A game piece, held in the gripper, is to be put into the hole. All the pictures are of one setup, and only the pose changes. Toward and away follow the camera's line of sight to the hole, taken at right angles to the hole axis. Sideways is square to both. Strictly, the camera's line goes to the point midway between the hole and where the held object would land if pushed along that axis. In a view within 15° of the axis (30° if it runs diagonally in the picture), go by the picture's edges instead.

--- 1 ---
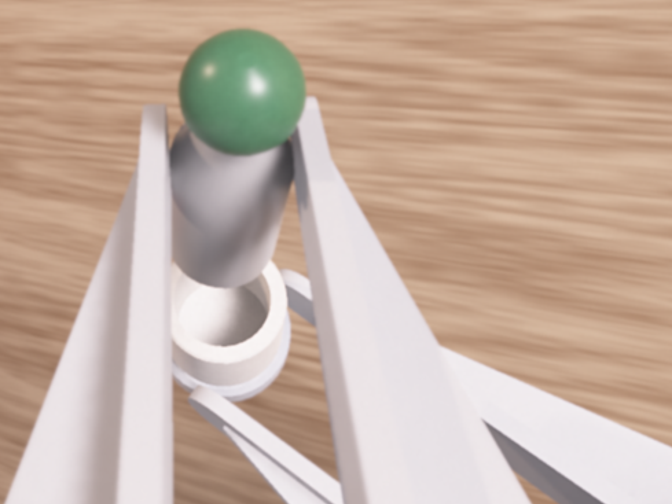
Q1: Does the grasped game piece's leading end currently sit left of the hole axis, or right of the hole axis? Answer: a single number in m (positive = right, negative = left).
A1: 0.000
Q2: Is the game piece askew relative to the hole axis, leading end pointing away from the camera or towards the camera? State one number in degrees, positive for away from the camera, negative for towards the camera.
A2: 0
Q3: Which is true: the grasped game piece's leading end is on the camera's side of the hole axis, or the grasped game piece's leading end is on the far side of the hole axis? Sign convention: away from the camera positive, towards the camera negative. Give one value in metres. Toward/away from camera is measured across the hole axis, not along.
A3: 0.002

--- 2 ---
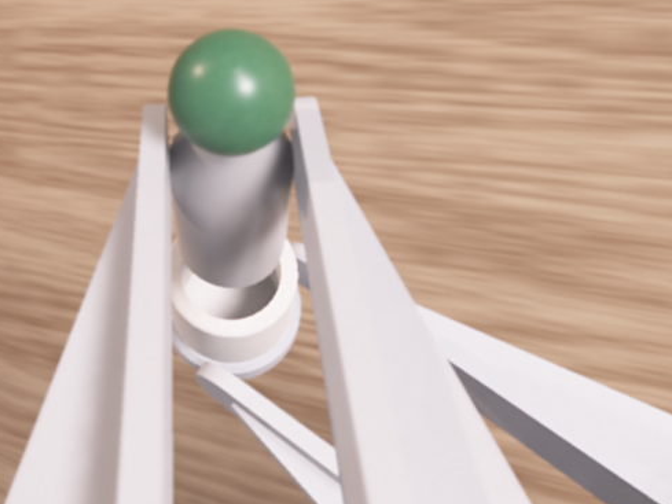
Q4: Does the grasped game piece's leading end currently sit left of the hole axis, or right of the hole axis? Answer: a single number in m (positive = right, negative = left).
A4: 0.000
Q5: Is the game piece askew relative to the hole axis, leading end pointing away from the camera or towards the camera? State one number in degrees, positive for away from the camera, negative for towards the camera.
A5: 0
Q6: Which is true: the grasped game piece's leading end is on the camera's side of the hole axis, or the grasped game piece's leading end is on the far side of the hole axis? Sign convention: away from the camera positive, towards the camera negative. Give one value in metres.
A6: 0.000

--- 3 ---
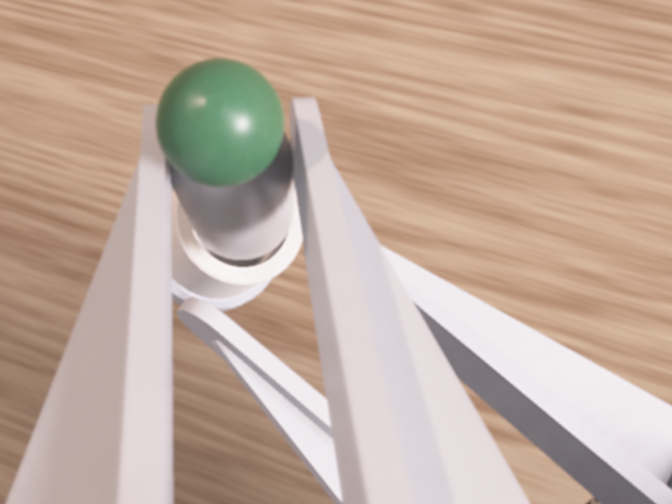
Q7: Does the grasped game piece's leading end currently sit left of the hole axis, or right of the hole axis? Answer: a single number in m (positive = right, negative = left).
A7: -0.002
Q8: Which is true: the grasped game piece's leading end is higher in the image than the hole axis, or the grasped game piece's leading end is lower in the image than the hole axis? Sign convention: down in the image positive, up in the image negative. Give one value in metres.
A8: 0.000

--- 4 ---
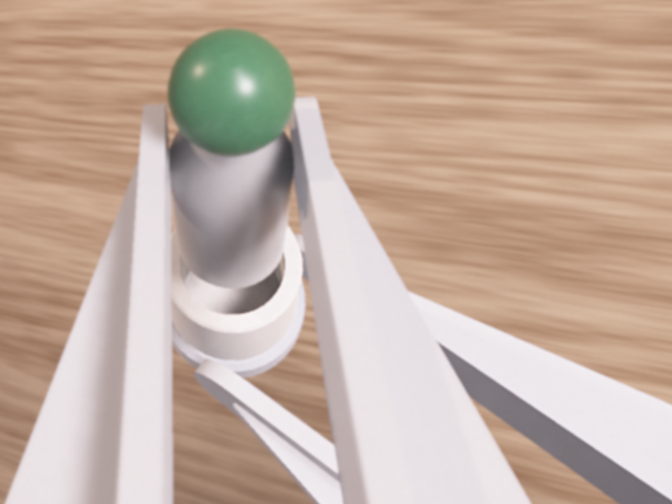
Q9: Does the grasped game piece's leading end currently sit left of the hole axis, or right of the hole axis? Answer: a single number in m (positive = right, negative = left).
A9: 0.000
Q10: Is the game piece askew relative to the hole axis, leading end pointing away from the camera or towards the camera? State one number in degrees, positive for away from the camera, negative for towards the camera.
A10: 0
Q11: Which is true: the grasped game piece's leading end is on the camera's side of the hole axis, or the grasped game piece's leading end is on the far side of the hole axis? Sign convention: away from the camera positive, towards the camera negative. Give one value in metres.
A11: 0.002

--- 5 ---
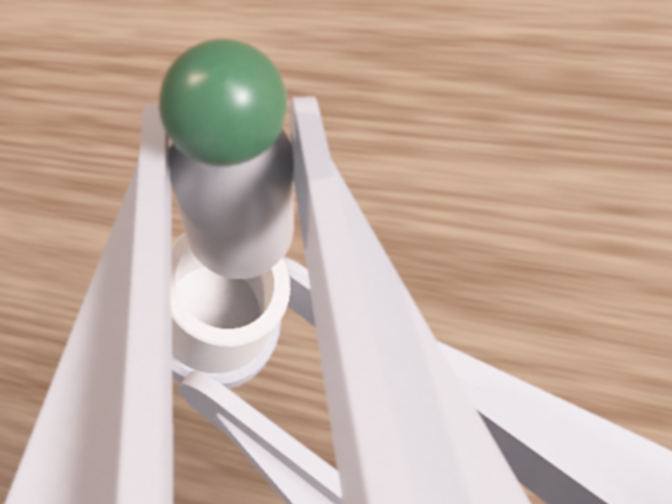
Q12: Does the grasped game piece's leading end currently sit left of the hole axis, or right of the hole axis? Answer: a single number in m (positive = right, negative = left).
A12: -0.001
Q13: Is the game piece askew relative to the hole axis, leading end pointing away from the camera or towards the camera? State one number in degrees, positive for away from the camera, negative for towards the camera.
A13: 8
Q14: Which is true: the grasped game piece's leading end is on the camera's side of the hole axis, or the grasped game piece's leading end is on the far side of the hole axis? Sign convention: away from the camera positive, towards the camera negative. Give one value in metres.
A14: 0.002

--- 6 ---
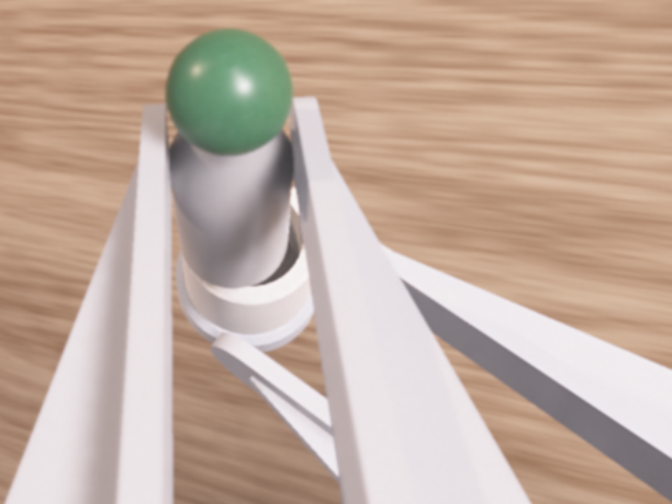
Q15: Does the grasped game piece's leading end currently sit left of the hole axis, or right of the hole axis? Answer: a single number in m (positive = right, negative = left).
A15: -0.003
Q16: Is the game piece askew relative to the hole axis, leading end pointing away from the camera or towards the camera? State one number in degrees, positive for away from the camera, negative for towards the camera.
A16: 0
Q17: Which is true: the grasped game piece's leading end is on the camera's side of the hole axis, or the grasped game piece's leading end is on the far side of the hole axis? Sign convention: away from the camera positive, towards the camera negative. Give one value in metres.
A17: -0.002

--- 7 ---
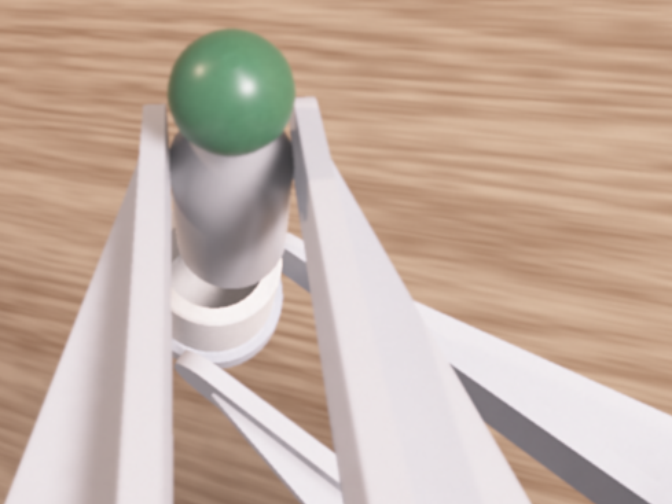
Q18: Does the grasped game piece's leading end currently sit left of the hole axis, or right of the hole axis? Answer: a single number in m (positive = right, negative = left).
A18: 0.002
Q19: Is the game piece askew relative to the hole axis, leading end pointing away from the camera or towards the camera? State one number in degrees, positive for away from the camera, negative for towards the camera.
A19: -1
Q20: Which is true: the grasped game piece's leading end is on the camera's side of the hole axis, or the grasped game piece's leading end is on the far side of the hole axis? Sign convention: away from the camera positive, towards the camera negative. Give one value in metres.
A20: 0.000

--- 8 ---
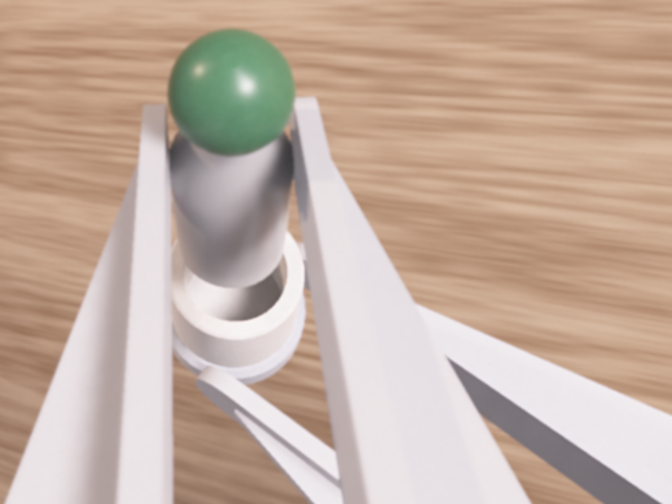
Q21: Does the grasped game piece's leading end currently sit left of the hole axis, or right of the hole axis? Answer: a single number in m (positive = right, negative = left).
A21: -0.001
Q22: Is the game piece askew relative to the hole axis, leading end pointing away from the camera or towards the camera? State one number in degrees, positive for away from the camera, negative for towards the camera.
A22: 1
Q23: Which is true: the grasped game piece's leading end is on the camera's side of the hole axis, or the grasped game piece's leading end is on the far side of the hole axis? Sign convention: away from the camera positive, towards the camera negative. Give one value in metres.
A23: 0.002
